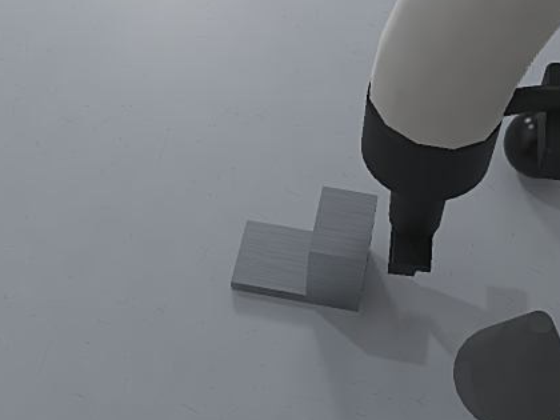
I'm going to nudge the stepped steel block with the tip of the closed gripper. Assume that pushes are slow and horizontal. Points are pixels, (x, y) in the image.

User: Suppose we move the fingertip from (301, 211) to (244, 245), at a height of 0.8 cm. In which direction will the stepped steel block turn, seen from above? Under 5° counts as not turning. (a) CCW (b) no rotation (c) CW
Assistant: a
